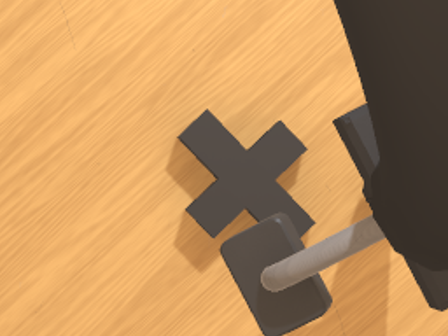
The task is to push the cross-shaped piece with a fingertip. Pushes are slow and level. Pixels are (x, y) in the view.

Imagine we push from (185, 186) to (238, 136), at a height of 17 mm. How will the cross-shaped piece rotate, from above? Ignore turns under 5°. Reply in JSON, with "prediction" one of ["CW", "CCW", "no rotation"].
{"prediction": "CW"}
